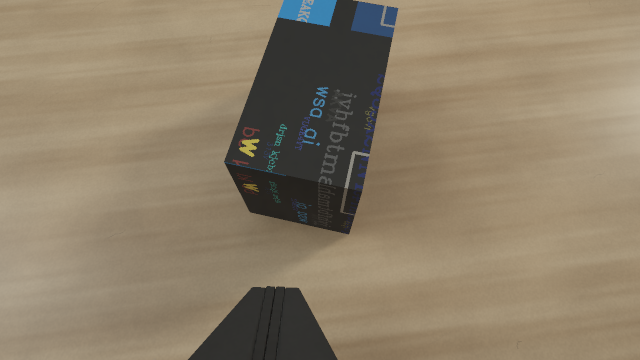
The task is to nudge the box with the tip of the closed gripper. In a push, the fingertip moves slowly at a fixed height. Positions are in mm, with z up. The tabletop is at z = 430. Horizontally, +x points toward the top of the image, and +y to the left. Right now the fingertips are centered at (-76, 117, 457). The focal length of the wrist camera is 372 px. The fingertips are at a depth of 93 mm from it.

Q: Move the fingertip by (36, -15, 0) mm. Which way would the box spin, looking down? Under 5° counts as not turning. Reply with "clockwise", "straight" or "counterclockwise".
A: counterclockwise

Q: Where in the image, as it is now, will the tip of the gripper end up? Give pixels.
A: (334, 175)

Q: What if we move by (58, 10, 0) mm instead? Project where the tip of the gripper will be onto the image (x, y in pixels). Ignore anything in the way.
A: (251, 110)

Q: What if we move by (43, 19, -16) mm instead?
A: (230, 175)
